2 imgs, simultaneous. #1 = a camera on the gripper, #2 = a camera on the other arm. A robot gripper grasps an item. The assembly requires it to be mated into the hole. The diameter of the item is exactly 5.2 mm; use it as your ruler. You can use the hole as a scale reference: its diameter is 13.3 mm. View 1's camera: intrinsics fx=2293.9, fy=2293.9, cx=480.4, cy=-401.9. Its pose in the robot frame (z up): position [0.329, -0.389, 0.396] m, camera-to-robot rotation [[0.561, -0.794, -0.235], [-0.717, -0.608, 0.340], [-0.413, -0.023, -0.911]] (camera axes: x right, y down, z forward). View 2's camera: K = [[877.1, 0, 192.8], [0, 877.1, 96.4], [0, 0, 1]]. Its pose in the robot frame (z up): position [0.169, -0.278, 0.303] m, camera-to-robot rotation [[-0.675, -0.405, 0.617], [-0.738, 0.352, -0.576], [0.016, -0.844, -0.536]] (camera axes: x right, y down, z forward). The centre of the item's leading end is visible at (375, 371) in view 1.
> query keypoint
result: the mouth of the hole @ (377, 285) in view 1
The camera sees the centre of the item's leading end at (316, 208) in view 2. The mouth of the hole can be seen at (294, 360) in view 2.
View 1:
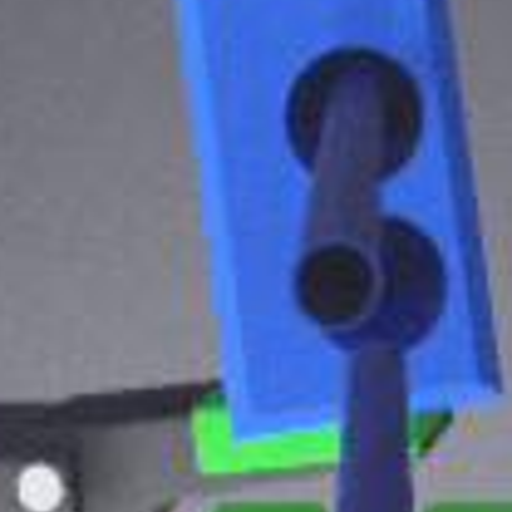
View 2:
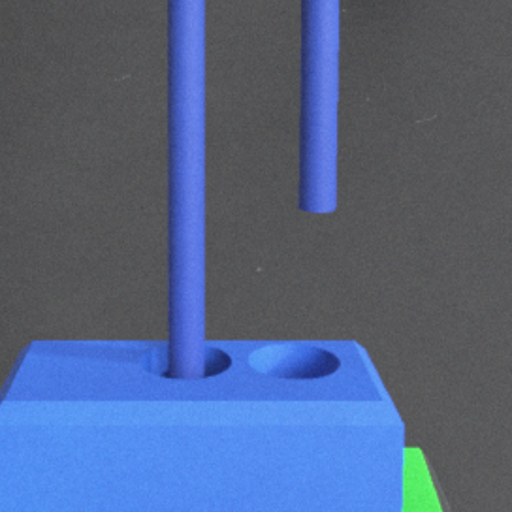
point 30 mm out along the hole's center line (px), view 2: (296, 156)
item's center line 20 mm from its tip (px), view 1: (375, 430)
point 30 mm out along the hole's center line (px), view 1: (376, 353)
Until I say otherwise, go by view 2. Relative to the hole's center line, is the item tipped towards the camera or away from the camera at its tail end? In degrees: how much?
0°
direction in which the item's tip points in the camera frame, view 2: [0.00, 1.00, 0.09]
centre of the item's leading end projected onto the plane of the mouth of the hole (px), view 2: (314, 362)
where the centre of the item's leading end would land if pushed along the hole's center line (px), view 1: (376, 318)
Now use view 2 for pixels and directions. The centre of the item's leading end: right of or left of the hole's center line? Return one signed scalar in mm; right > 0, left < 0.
3.0
